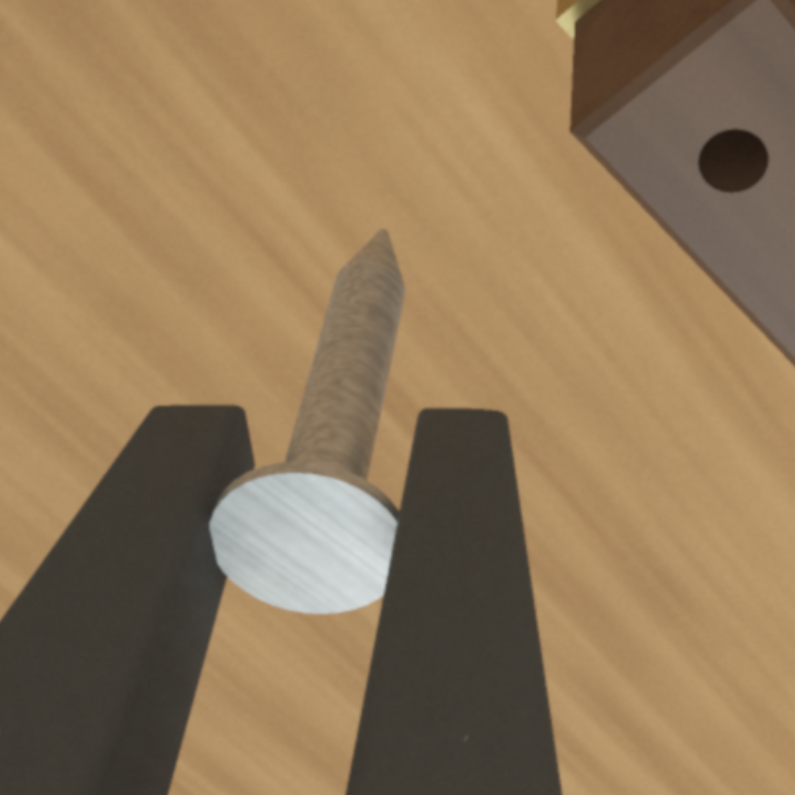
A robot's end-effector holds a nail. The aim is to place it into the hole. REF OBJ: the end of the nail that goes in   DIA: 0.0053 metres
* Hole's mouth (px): (733, 161)
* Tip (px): (383, 232)
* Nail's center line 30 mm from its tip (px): (321, 489)
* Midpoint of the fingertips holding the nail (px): (336, 439)
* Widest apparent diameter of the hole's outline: 71 px
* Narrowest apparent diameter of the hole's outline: 63 px
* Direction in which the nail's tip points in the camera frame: [0.01, -0.62, 0.78]
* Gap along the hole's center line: 4 mm
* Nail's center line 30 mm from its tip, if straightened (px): (321, 472)
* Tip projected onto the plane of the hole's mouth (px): (389, 209)
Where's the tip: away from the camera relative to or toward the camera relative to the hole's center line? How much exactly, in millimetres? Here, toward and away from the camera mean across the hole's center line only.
Away, 6 mm
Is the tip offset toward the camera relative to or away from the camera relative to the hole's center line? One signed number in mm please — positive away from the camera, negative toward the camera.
6
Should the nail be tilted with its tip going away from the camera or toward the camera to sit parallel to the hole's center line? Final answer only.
Away
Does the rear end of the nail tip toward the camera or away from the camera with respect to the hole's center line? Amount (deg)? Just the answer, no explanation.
Away, 3°
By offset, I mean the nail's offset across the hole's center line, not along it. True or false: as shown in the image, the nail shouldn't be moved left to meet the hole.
True
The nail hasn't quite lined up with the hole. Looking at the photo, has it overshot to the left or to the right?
It has overshot to the left.
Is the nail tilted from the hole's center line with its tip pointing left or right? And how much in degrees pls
0°
